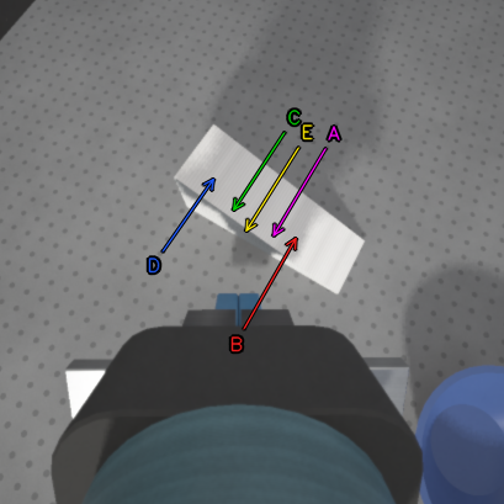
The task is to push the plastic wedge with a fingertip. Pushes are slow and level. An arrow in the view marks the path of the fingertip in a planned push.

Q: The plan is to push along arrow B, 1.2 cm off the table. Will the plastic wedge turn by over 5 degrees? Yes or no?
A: Yes
